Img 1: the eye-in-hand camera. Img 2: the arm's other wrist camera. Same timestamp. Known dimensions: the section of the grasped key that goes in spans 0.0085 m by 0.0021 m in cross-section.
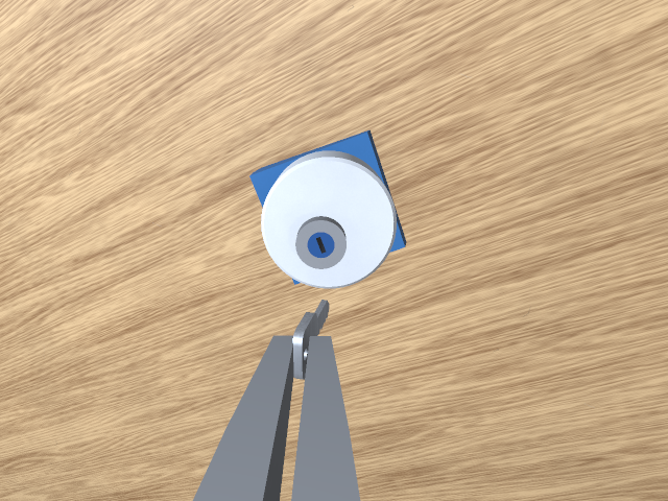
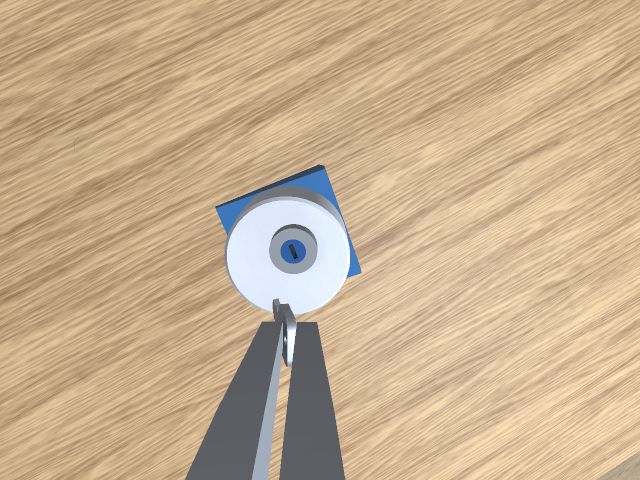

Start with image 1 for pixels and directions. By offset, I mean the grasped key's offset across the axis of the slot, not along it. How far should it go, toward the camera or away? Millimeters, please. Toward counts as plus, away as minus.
+2 mm

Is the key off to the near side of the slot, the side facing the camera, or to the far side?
far

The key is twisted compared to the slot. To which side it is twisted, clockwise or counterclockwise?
Clockwise
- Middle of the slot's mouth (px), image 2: [293, 251]

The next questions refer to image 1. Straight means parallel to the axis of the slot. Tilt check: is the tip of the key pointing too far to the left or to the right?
right

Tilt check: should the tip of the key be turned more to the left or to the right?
left
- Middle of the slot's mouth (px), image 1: [321, 245]

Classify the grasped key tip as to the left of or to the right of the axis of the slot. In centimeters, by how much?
0.4 cm right

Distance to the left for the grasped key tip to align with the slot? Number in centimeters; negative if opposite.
0.4
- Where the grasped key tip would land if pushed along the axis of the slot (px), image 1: [327, 249]
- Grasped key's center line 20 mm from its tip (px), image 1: [312, 332]
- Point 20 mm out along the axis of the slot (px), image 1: [320, 256]
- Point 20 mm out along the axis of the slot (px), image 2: [291, 264]
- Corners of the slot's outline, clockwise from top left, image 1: [315, 238], [320, 236], [326, 251], [321, 253]

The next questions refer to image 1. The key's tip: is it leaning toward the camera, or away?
toward

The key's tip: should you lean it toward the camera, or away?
away
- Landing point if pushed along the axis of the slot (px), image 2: [286, 247]
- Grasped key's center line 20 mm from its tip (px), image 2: [283, 324]
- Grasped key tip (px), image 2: [275, 305]
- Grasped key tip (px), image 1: [326, 306]

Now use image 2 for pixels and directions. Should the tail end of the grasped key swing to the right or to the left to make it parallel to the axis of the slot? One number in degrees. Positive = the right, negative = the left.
-13

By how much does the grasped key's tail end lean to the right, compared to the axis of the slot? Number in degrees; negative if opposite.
13
